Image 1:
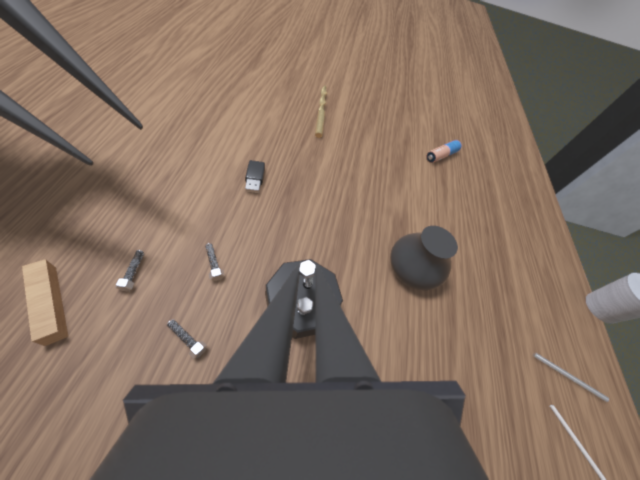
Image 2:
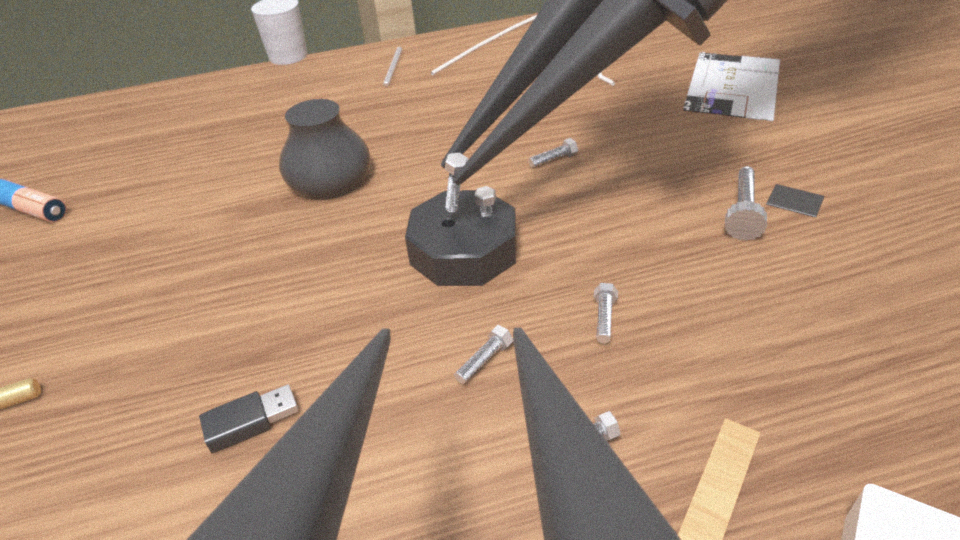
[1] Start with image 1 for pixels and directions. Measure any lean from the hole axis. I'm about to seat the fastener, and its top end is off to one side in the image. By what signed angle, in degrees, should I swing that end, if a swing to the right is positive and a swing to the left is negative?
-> 7°
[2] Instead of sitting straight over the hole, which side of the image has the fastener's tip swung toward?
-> Right
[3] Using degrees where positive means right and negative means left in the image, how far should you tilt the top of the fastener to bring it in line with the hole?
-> 7°
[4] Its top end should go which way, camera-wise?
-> Away from the camera.
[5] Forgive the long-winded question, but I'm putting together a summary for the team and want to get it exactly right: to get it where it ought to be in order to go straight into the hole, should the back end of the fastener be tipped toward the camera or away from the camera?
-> Away
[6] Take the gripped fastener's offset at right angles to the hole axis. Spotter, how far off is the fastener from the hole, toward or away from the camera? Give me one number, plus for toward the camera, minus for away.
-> +2.4 mm
